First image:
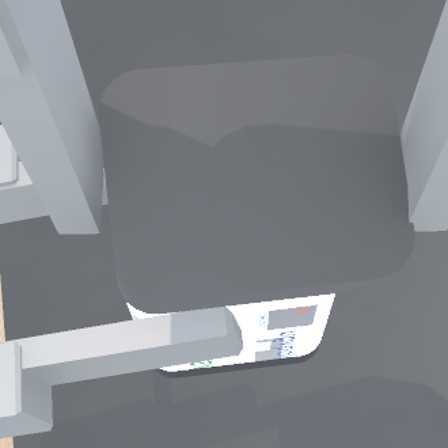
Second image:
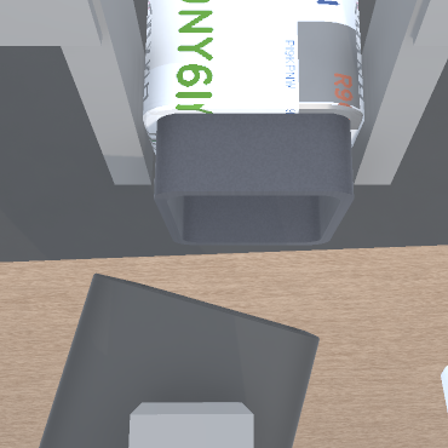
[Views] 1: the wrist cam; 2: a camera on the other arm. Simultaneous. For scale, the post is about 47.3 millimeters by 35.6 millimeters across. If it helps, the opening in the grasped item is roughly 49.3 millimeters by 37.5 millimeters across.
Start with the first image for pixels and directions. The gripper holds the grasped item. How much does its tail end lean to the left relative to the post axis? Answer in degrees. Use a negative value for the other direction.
-7.6

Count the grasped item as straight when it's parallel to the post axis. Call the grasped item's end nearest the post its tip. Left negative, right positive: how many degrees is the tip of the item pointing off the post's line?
-7.6°

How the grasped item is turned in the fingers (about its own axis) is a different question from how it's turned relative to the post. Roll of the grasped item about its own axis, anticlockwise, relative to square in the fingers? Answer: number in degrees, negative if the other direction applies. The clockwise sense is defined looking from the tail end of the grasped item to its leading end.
+6.8

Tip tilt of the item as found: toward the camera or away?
As found, the tip is tilted 15.2° away from the camera.

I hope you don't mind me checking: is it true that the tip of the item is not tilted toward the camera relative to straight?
Yes

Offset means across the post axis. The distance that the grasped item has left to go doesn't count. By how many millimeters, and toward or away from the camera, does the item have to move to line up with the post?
7.5 mm away from the camera.

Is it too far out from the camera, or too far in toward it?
Too far in toward the camera, 7.5 mm.

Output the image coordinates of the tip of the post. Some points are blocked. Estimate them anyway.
(225, 210)

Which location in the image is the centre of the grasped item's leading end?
(236, 207)

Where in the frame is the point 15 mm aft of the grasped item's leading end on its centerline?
(246, 192)

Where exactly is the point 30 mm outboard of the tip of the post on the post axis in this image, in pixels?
(222, 143)

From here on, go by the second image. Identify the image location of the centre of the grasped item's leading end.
(213, 305)

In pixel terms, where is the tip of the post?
(252, 222)

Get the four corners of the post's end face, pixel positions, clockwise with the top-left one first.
(150, 191), (358, 191), (327, 245), (175, 245)

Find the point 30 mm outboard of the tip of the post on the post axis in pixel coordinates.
(253, 376)

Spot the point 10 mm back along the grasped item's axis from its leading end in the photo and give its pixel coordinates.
(199, 355)

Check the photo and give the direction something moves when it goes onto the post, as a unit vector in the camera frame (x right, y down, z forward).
[0.00, -0.95, 0.30]

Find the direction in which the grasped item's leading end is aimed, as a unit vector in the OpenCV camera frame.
[0.27, -0.95, 0.18]

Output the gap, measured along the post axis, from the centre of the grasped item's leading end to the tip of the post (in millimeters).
16.5

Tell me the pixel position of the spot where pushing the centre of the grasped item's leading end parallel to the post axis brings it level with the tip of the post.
(214, 224)

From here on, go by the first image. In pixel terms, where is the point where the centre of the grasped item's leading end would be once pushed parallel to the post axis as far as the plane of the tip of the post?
(236, 239)
